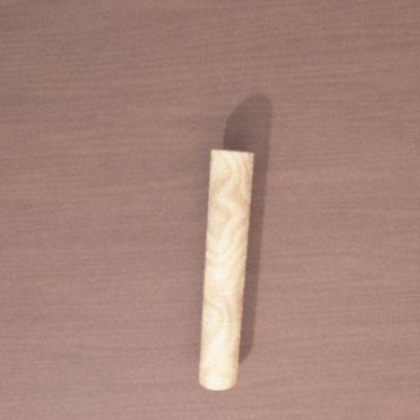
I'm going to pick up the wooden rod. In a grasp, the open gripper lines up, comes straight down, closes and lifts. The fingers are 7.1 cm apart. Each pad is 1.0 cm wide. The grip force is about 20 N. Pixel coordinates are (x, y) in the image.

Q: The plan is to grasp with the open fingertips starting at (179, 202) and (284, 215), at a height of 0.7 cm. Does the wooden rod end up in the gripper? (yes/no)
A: yes
